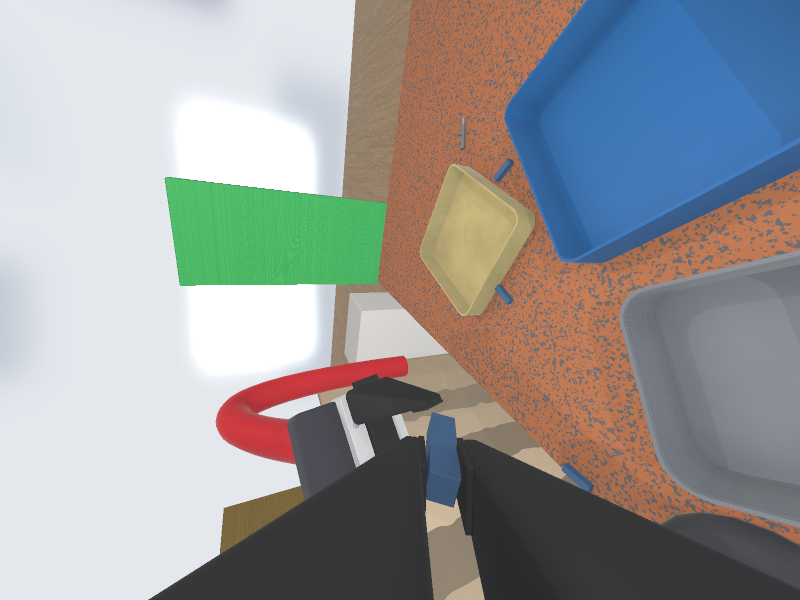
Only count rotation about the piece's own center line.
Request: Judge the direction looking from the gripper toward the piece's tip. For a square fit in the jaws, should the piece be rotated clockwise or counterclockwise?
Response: Counterclockwise
